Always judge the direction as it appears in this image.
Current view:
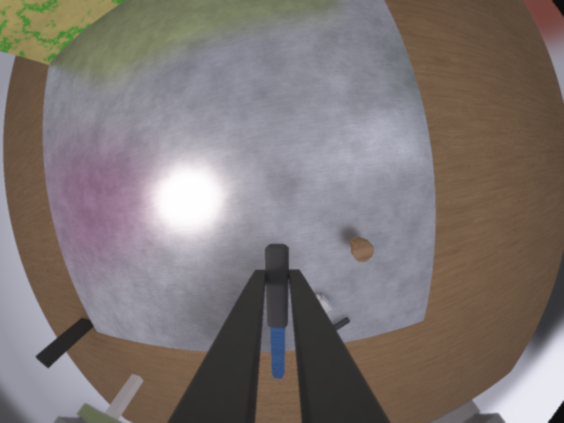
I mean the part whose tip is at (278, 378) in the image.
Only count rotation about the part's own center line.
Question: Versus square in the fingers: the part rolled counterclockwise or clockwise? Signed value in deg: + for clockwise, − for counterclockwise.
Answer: 6
